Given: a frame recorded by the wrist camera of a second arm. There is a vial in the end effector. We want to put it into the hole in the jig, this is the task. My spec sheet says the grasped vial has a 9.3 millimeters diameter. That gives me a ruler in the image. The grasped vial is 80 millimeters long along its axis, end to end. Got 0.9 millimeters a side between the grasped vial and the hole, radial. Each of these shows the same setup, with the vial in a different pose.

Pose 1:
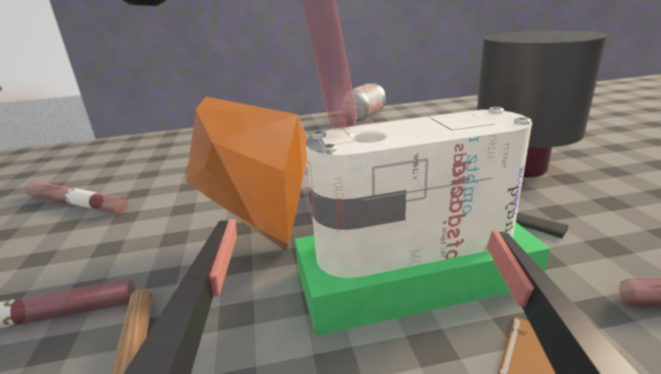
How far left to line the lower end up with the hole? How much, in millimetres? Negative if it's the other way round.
-7.8
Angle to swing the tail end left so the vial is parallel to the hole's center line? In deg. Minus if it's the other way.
-8.1
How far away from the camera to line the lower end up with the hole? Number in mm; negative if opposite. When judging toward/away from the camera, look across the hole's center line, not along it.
-6.3
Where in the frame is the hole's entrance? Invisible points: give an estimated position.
(368,136)
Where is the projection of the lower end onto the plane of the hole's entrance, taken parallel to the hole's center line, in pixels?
(344,131)
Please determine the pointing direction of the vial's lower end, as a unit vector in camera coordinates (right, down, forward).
[0.21, 0.83, 0.52]
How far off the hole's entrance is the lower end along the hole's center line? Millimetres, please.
3.0 mm

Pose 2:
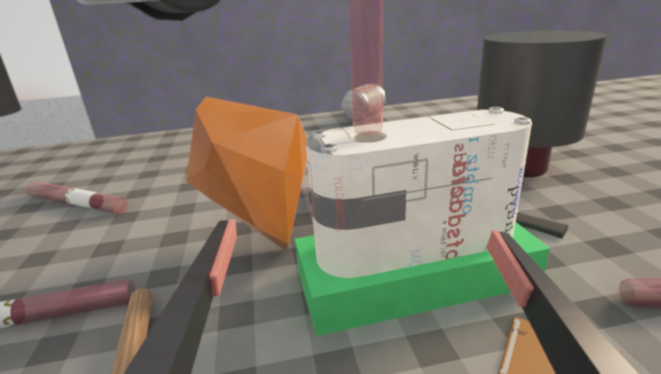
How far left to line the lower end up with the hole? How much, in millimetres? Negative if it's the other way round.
0.0
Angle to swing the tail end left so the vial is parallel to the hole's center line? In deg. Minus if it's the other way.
0.0
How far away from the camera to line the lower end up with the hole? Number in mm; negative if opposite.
0.0
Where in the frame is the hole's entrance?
(368,136)
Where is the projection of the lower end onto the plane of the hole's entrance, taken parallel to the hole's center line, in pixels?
(368,136)
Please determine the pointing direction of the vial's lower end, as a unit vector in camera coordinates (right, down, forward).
[0.06, 0.90, 0.43]
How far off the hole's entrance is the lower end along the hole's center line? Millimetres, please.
1.8 mm

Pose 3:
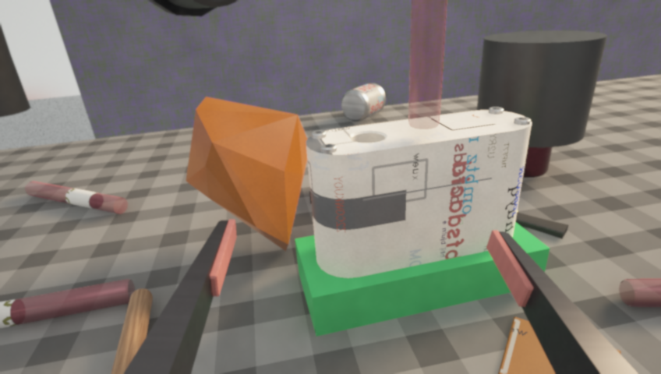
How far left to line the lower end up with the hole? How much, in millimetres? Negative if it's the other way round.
17.2
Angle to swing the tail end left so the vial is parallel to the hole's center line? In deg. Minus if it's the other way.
0.0
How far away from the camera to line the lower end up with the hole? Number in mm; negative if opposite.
1.5
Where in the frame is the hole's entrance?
(368,136)
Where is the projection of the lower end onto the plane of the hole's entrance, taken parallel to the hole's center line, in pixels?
(423,137)
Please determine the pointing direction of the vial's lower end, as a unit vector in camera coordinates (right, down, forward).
[0.06, 0.90, 0.43]
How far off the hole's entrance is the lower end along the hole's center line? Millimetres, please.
4.0 mm

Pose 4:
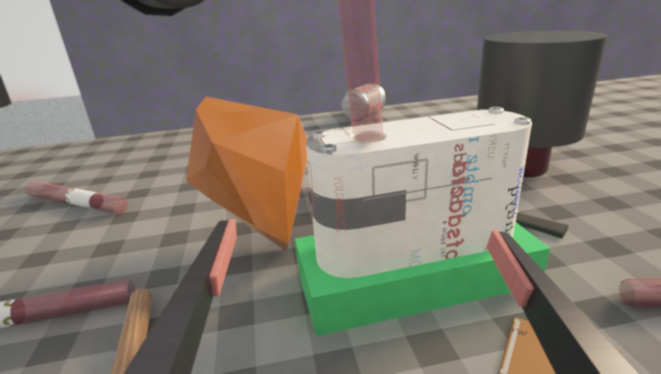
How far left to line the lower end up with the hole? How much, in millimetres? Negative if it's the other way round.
0.0
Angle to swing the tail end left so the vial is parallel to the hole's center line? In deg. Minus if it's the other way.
-3.9
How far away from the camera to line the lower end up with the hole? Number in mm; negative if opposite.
5.4
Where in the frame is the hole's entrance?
(368,136)
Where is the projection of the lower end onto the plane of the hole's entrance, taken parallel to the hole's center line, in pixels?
(368,142)
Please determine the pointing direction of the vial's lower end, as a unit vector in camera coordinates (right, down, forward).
[0.13, 0.89, 0.44]
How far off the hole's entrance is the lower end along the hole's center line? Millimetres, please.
1.9 mm

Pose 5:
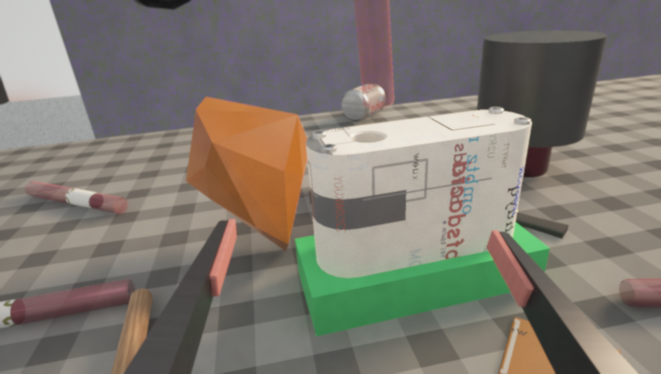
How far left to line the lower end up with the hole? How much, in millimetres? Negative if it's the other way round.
3.5
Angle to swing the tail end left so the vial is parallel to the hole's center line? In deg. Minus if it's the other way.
-3.6
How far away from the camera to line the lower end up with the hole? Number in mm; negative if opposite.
2.1
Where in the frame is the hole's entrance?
(368,136)
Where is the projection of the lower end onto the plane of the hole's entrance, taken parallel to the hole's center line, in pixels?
(379,138)
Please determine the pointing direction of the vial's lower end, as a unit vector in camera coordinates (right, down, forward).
[0.13, 0.87, 0.47]
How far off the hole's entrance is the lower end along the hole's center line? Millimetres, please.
10.9 mm

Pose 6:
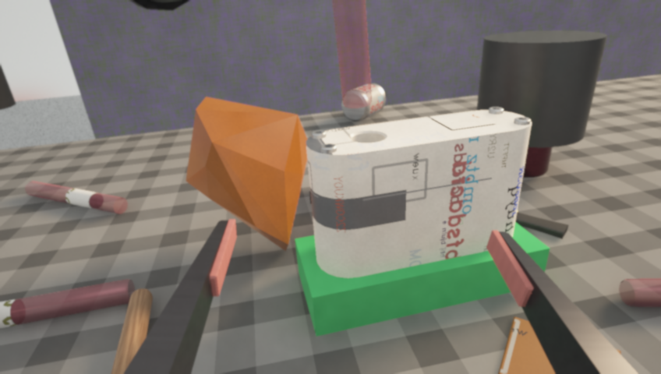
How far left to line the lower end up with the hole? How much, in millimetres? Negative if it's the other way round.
-3.1
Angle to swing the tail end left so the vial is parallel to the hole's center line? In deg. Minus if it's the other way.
-3.1
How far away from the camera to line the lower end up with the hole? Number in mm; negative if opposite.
-4.1
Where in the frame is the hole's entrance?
(368,136)
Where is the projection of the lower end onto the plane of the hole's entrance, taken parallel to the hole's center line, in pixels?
(358,132)
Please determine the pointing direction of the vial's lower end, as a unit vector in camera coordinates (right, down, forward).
[0.12, 0.88, 0.47]
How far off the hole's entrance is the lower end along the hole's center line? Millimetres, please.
9.6 mm

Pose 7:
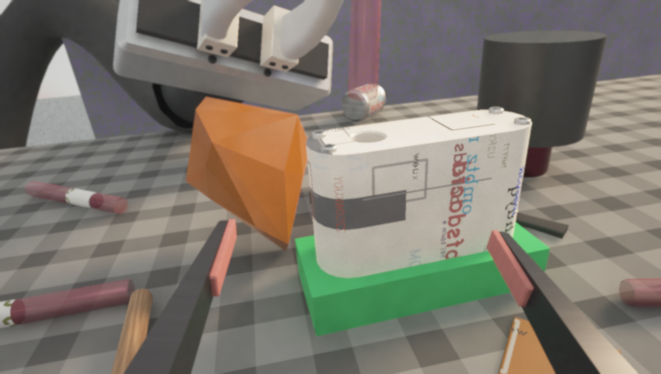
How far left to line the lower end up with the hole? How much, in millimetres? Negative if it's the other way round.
-1.5
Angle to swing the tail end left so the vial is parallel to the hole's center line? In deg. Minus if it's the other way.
3.4
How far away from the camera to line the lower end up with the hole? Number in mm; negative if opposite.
-2.3
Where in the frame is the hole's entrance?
(368,136)
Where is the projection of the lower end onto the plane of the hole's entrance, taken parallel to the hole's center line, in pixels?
(363,134)
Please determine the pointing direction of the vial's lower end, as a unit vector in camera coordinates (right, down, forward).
[-0.05, 1.00, -0.08]
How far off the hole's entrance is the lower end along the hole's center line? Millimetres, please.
12.4 mm

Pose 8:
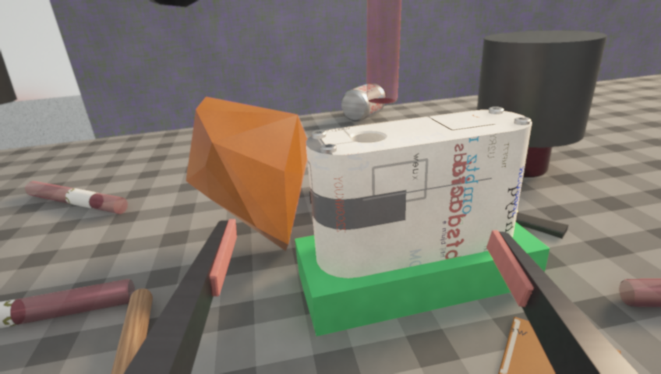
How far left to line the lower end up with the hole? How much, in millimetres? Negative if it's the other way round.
4.4
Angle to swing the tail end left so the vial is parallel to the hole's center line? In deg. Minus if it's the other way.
1.6
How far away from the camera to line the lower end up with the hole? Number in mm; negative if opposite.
1.1
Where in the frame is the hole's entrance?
(368,136)
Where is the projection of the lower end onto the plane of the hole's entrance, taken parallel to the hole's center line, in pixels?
(381,137)
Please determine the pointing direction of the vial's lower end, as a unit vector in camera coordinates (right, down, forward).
[0.03, 0.91, 0.42]
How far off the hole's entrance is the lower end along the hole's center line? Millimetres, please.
11.7 mm
